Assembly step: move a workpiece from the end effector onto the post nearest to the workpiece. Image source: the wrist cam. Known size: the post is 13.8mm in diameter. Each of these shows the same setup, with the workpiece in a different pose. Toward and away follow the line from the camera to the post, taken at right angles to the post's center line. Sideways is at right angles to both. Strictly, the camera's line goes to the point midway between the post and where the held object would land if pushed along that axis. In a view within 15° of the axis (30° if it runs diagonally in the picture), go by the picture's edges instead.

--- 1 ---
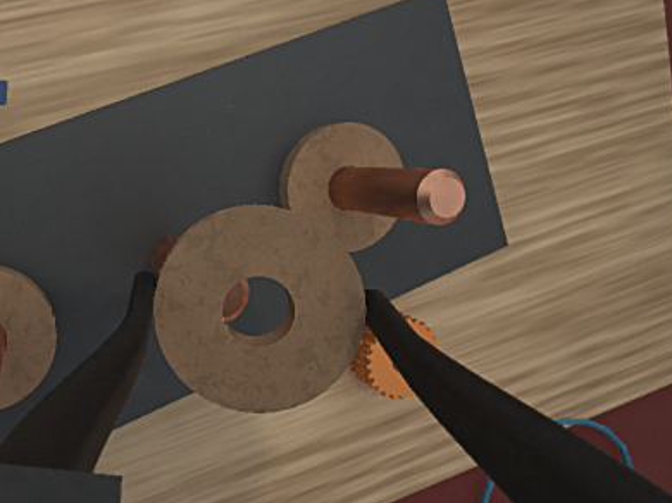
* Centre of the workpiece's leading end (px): (253, 303)

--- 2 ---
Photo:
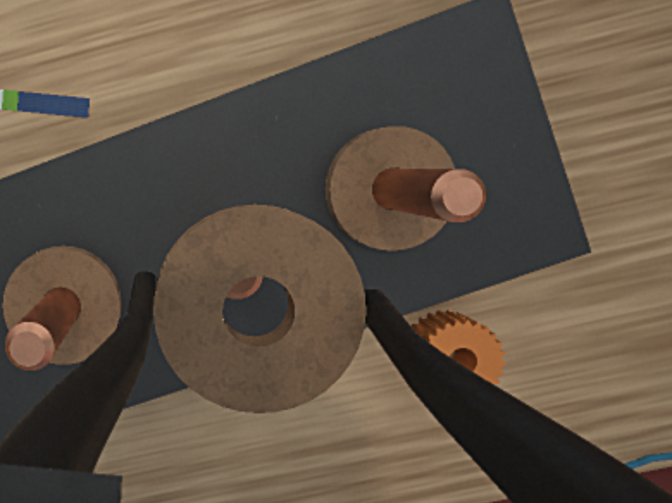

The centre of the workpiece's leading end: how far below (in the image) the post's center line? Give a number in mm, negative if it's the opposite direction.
0.0
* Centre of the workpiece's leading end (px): (253, 303)

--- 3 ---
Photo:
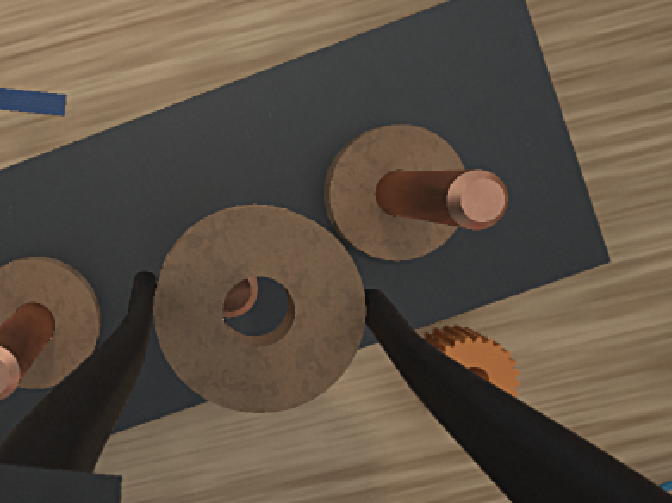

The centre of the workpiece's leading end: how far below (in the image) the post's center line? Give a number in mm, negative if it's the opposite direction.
0.3
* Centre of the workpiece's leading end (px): (253, 303)

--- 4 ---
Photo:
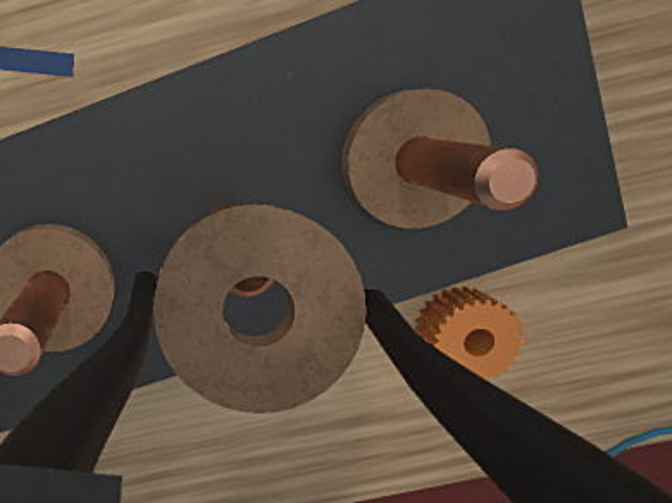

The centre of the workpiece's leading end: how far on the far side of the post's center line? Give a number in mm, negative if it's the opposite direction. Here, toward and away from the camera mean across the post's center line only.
2.7
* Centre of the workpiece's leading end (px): (253, 303)

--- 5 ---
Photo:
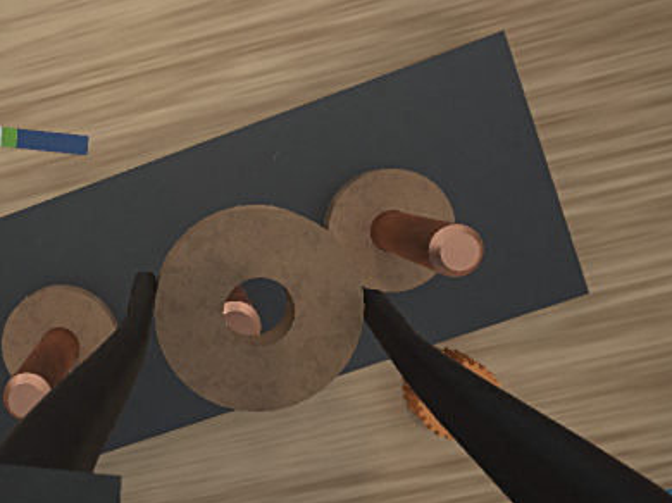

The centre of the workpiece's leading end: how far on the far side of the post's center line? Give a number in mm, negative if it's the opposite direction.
-12.8
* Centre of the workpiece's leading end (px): (252, 302)
